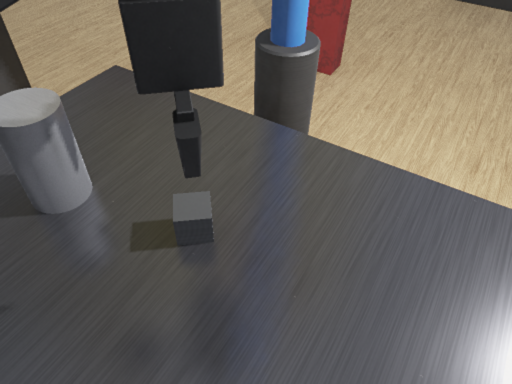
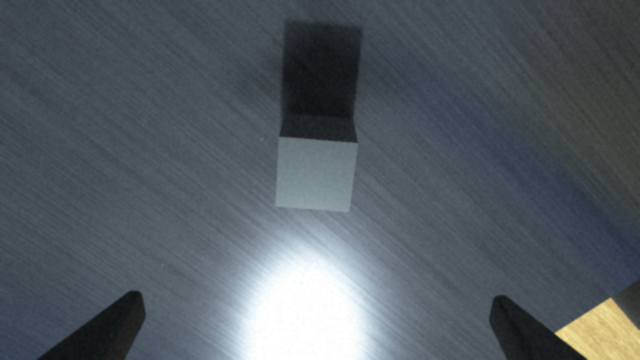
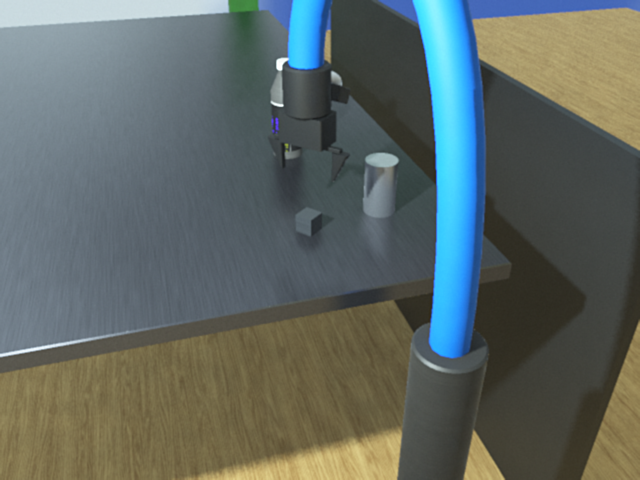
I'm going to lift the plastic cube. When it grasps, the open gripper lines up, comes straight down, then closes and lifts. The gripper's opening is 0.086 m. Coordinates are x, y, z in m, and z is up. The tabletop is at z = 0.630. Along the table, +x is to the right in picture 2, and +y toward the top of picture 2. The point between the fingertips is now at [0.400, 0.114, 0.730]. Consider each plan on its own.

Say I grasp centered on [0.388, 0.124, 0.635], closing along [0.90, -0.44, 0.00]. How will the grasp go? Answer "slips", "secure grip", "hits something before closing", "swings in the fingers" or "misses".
secure grip

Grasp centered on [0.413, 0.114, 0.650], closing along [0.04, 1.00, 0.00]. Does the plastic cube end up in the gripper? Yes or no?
Yes

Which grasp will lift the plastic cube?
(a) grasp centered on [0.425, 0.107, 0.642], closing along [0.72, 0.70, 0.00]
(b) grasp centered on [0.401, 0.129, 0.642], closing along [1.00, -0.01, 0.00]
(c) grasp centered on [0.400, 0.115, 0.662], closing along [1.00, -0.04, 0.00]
(b)
